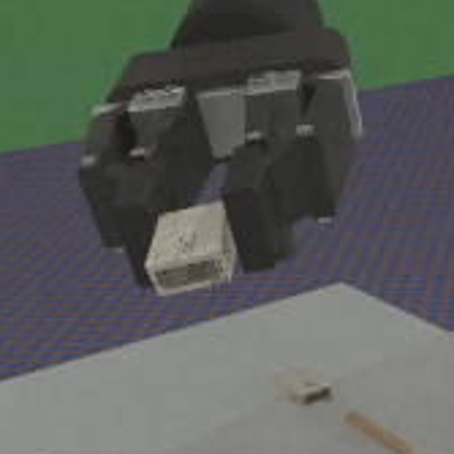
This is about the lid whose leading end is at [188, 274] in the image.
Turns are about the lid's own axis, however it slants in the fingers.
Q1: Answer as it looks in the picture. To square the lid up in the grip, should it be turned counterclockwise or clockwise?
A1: Clockwise
